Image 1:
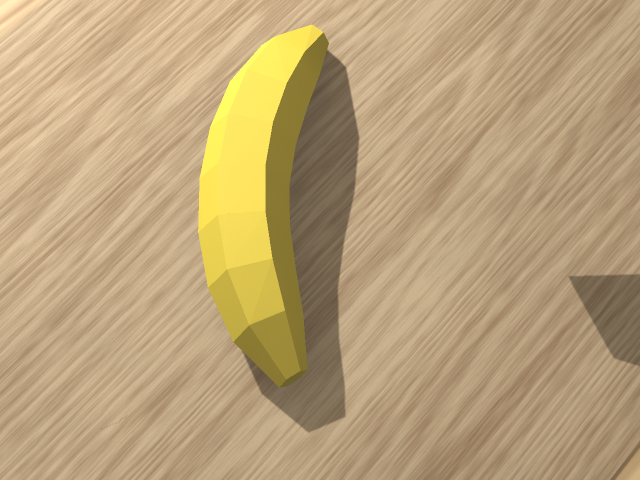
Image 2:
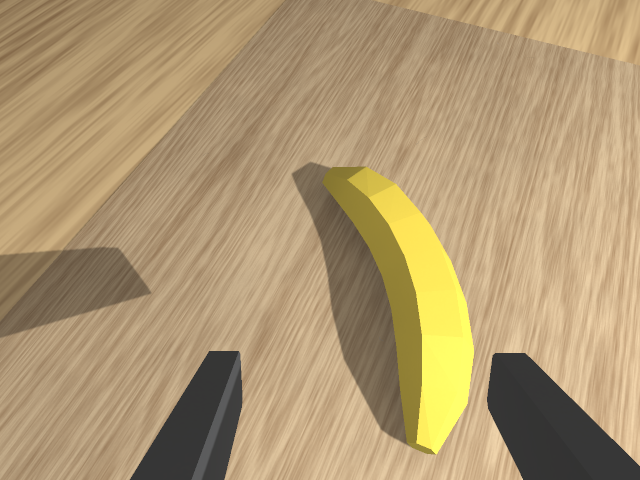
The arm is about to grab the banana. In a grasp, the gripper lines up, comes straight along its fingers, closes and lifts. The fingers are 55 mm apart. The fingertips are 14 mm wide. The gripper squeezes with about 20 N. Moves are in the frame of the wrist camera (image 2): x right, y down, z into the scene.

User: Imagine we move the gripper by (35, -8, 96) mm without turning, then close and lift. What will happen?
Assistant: It's held firmly, and lifts cleanly.

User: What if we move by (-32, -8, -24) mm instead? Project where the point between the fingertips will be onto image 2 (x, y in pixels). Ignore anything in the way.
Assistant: (192, 371)

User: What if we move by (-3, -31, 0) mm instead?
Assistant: (351, 235)
